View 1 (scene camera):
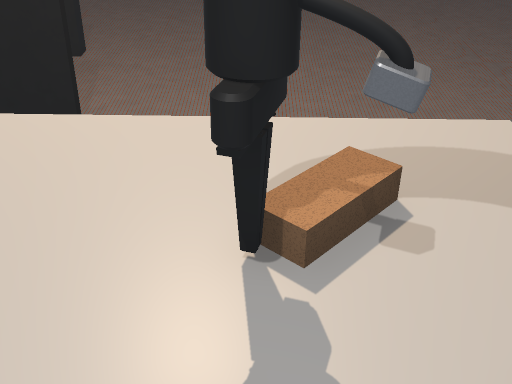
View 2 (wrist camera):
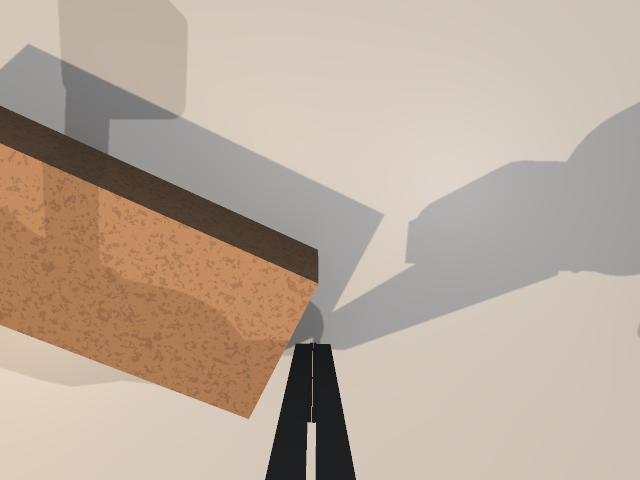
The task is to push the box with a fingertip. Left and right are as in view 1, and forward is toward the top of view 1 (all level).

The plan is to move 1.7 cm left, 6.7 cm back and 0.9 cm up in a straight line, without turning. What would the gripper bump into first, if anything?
Nothing
